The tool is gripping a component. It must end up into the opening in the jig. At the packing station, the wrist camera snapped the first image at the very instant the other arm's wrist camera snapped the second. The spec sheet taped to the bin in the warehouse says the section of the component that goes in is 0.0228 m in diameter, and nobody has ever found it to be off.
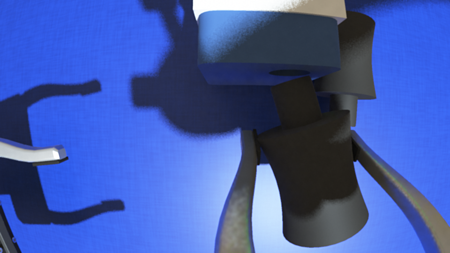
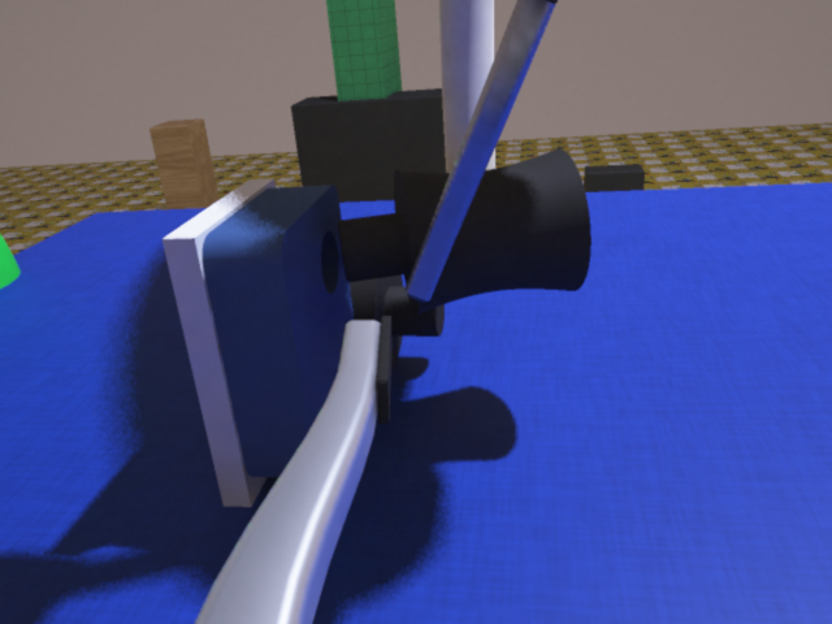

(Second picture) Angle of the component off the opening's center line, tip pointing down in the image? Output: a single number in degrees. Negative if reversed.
6.3

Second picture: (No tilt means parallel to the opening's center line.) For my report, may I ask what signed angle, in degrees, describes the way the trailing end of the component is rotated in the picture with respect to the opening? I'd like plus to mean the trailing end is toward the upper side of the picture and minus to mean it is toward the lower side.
+6.3°

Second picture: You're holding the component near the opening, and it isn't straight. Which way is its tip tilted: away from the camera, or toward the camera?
toward

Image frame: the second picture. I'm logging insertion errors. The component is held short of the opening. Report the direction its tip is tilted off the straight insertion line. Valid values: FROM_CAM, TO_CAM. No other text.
TO_CAM

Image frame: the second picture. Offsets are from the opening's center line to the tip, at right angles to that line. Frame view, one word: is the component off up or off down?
up

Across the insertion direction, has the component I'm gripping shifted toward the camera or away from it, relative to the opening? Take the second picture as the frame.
It has shifted toward the camera.

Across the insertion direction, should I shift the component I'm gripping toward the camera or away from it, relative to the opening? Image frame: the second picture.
I should shift it away from the camera.

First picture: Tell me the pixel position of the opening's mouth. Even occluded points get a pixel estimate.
(289, 73)

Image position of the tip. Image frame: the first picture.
(290, 81)

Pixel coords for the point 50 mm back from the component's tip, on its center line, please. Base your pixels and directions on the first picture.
(314, 169)

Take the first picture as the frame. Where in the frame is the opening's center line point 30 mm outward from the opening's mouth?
(289, 127)

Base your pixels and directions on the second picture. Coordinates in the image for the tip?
(342, 251)

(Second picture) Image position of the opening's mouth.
(330, 262)

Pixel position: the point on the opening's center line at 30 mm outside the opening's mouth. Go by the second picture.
(410, 260)

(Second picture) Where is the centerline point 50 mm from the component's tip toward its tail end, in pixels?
(476, 233)

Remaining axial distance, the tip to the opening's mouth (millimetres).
5.3 mm

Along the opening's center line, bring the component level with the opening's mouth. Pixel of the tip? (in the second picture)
(328, 252)

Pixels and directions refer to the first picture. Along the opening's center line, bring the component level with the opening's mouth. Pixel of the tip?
(289, 71)
